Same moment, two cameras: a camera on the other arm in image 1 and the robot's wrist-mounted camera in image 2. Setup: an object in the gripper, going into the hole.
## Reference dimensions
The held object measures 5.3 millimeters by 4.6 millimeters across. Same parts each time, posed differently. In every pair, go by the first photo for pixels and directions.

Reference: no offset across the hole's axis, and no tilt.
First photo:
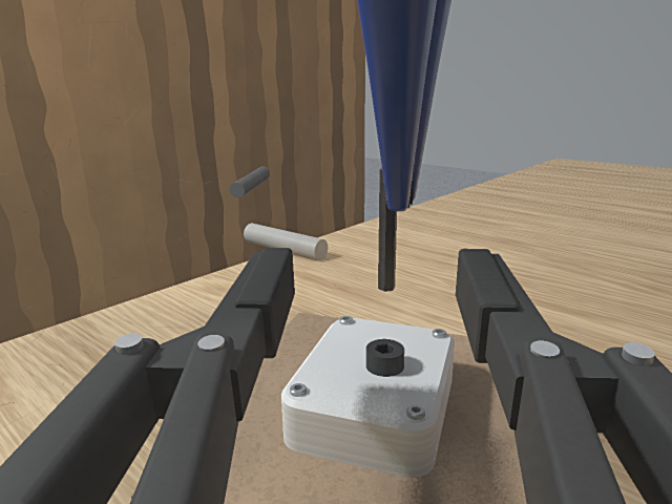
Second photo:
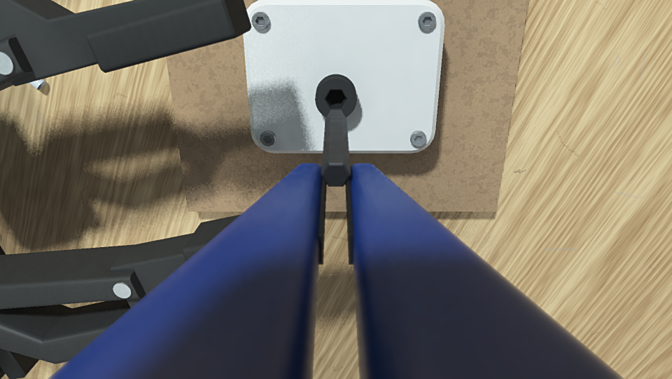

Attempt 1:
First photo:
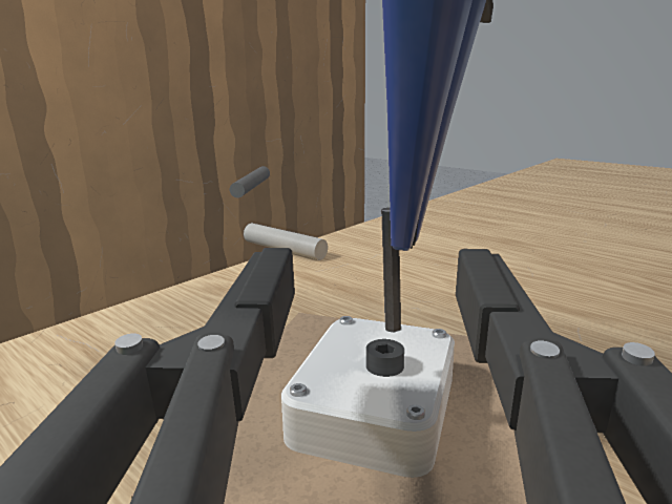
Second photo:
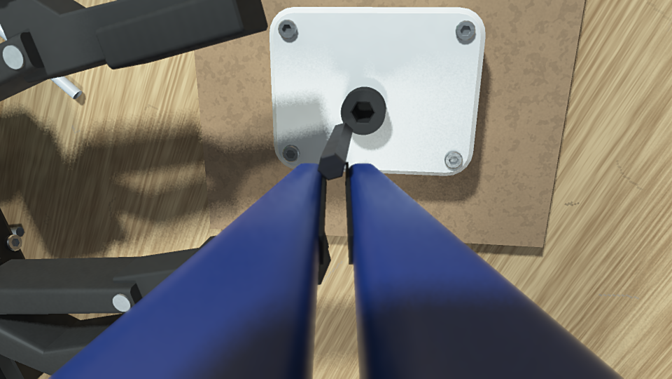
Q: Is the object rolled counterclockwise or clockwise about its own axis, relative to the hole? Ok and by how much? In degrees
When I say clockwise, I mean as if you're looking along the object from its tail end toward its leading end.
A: 17 deg counterclockwise
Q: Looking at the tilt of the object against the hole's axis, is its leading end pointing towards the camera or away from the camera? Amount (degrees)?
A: 3 deg towards
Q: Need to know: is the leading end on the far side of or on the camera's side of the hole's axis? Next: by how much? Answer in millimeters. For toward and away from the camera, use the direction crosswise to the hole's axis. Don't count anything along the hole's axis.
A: 4.8 mm to the camera's side
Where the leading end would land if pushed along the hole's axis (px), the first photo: (392, 356)

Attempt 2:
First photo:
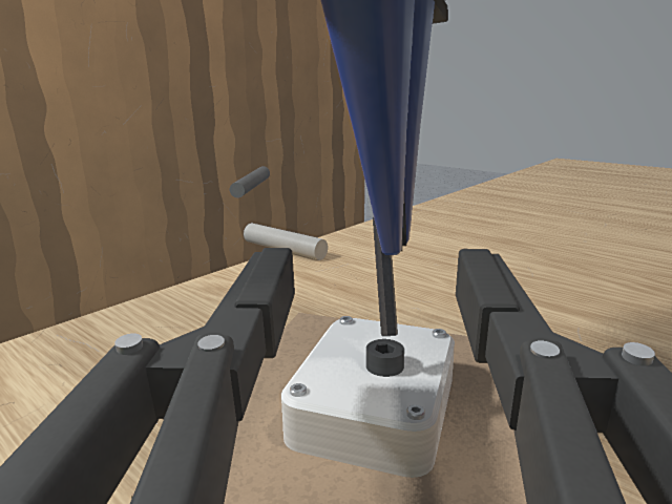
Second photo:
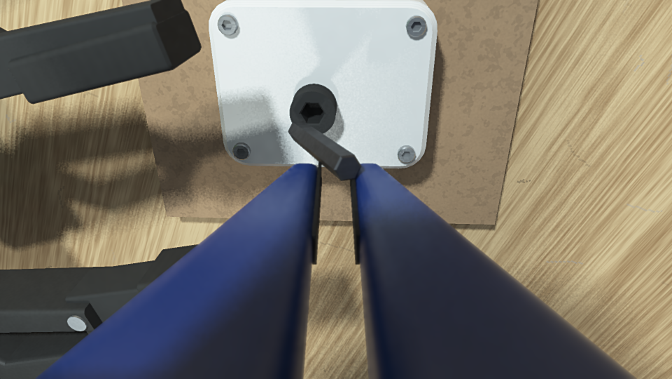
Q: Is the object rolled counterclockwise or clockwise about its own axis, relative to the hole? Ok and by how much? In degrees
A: 0 deg
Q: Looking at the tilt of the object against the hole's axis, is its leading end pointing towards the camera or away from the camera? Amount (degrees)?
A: 23 deg towards
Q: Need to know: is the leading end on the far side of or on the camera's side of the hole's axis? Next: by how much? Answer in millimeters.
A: 3.4 mm to the camera's side
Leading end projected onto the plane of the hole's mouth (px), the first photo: (389, 354)

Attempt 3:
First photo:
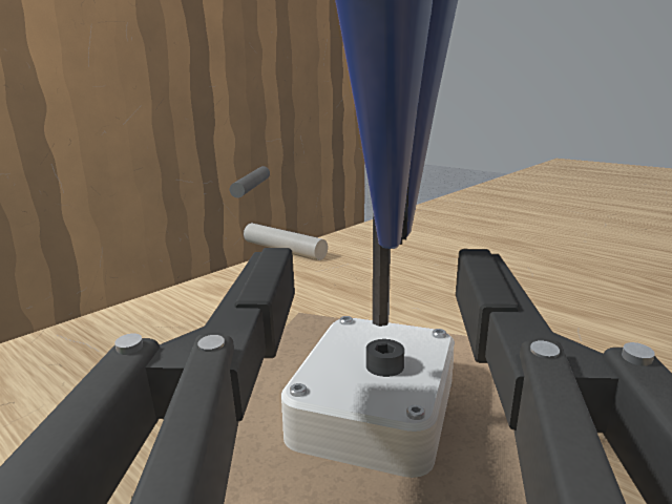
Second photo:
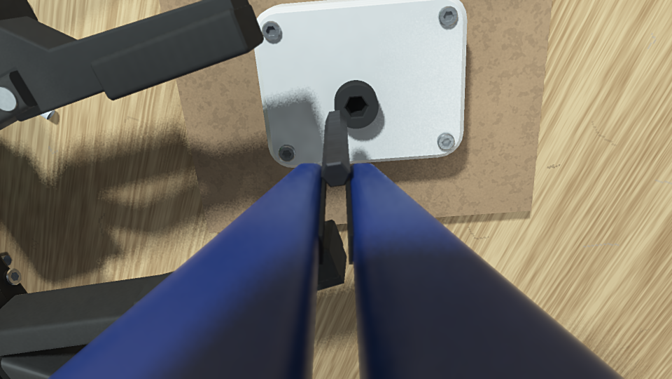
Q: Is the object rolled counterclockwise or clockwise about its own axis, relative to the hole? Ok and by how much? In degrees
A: 4 deg counterclockwise
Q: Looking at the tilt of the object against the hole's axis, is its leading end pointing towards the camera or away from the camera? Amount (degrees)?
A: 0 deg
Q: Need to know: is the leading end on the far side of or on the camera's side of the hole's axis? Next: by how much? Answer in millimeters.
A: 5.3 mm to the camera's side
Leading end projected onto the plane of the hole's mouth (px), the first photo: (380, 356)

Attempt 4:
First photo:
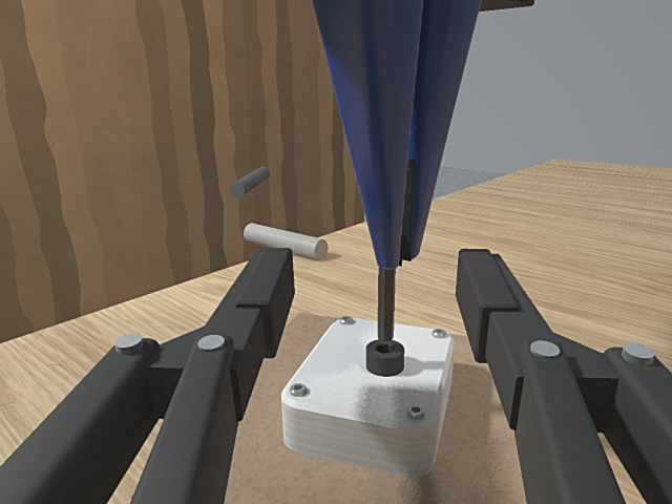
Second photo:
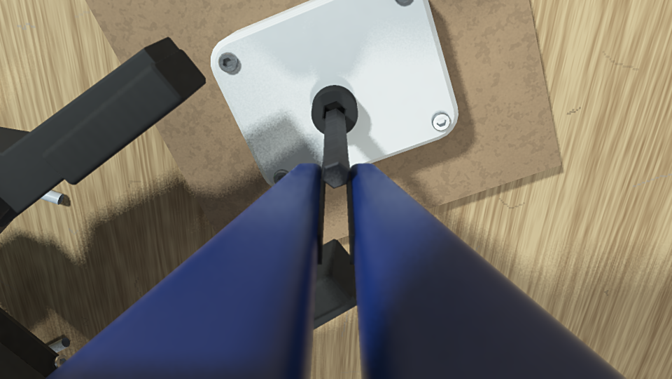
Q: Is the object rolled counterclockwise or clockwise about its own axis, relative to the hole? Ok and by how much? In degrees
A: 0 deg
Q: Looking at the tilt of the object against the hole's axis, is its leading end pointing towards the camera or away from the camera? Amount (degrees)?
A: 0 deg
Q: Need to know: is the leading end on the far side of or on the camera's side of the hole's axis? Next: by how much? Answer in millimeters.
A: 0.0 mm
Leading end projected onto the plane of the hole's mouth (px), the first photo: (385, 348)

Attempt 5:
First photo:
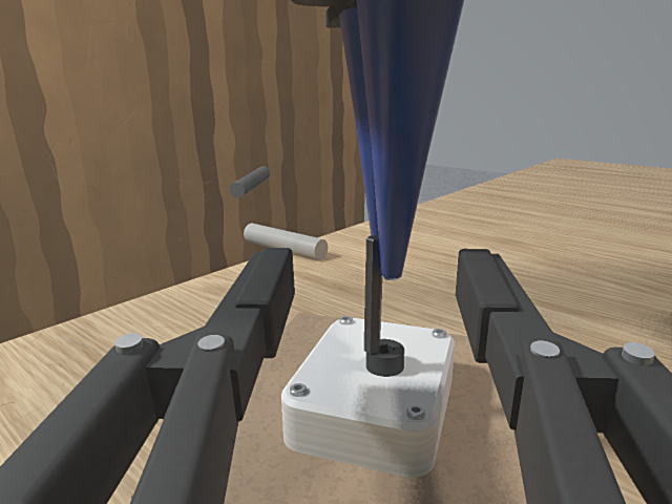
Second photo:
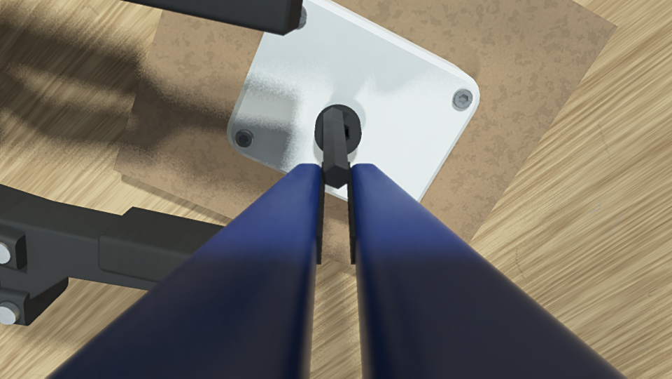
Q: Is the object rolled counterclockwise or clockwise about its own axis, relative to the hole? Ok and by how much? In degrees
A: 2 deg counterclockwise
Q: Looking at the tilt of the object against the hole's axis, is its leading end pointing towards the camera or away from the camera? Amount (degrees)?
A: 1 deg towards
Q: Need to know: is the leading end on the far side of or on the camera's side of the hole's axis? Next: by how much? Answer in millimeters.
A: 2.0 mm to the camera's side
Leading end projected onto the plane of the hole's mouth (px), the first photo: (371, 351)
